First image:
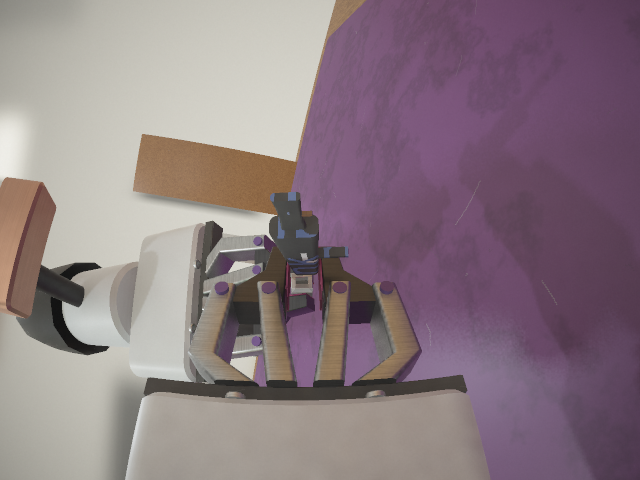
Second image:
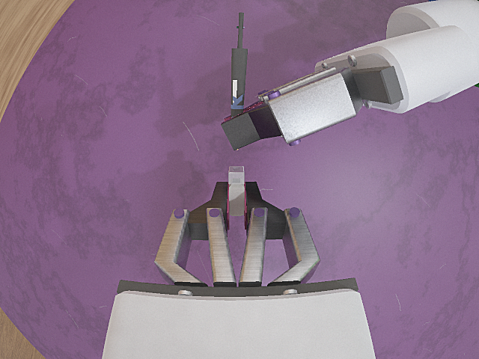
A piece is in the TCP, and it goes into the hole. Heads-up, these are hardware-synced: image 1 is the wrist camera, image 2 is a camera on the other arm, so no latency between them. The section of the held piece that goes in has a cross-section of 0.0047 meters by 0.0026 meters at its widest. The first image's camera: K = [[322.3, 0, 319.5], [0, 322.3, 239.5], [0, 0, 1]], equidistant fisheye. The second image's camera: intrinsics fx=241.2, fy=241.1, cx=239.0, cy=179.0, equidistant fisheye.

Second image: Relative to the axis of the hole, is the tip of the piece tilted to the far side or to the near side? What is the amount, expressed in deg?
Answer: Far side, 5°

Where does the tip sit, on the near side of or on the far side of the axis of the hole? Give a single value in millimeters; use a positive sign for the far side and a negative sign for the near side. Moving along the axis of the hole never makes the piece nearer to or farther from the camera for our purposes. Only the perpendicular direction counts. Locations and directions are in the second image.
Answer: +2.3

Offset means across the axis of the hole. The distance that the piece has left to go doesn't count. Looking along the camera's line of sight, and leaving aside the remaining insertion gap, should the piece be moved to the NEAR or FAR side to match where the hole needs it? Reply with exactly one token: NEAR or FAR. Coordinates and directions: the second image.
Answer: NEAR

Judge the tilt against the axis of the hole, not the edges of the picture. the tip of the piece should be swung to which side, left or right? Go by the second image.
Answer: right
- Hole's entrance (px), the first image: (301, 280)
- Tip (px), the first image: (307, 272)
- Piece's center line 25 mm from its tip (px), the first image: (301, 251)
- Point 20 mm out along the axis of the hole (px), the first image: (301, 264)
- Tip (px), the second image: (235, 148)
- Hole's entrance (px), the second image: (236, 168)
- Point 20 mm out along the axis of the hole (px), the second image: (236, 126)
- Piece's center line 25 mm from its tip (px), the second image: (237, 95)
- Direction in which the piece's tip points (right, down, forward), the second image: [-0.04, 0.89, 0.44]
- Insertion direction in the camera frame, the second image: [0.00, 0.93, 0.36]
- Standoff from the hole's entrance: 9.5 mm
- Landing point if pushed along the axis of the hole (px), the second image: (236, 167)
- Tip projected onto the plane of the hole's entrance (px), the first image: (307, 279)

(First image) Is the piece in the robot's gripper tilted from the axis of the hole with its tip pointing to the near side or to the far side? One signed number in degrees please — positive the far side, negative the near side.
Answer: +3
